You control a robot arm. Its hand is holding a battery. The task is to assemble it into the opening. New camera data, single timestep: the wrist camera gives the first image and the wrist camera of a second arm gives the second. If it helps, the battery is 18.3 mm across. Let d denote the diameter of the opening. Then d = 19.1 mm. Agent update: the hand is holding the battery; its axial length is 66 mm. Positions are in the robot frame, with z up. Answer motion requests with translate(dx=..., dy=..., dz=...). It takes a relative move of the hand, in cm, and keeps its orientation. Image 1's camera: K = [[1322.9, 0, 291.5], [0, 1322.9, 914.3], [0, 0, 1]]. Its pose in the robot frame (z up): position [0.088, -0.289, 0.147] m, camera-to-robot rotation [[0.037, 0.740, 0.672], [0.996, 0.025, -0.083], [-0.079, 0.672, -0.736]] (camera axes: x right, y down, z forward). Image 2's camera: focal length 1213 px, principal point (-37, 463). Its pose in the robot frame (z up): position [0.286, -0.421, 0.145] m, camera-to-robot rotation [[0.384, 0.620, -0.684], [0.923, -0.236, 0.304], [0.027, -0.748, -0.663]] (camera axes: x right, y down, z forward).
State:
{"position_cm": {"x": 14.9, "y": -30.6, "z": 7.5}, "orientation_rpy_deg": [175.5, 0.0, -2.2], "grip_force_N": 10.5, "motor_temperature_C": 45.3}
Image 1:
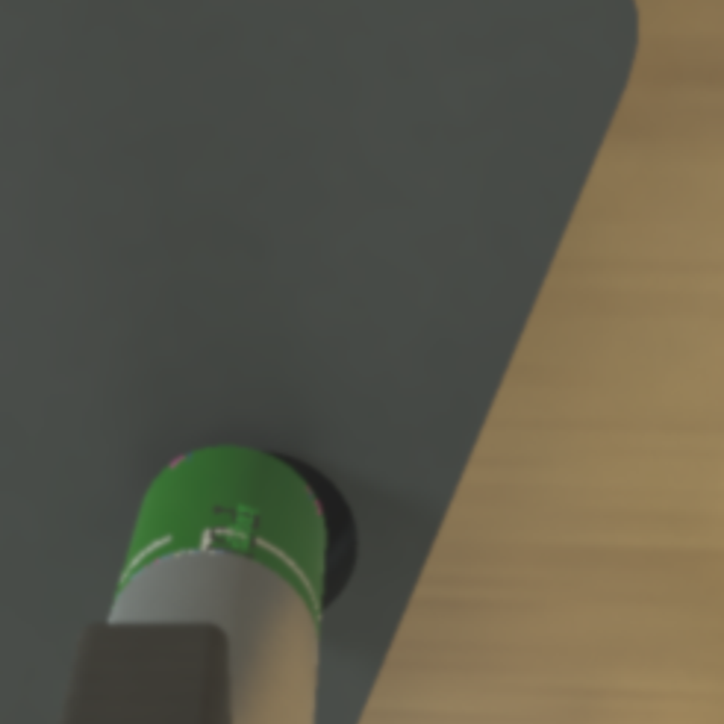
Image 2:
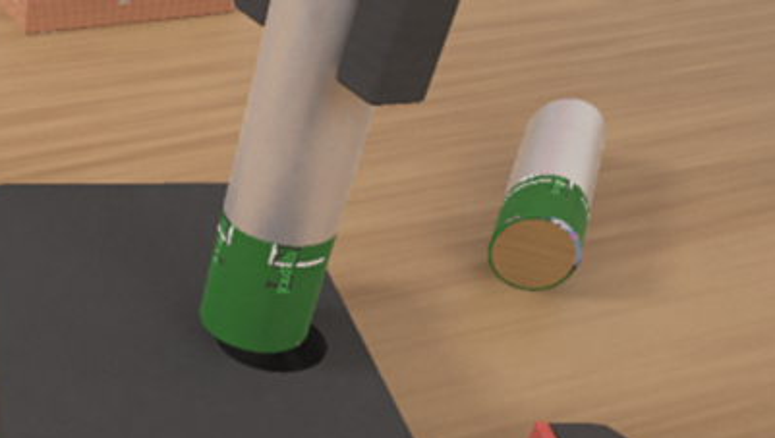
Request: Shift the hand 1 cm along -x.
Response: translate(dx=-1.0, dy=0.0, dz=0.0)
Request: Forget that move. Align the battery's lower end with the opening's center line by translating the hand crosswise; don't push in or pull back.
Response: translate(dx=0.2, dy=0.3, dz=0.0)
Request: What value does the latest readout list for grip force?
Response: 10.5 N
